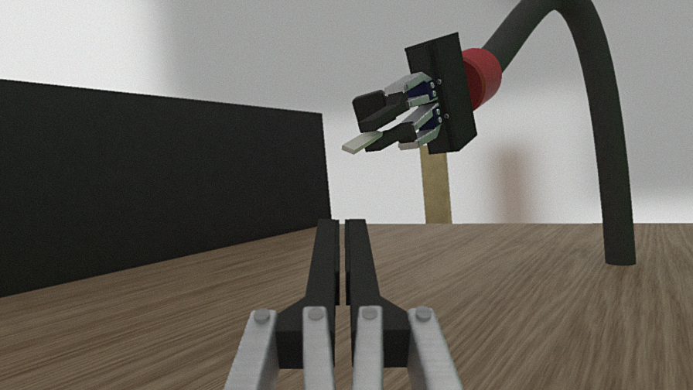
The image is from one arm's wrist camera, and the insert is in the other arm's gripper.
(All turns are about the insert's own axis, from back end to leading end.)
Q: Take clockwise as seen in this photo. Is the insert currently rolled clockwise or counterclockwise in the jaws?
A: clockwise
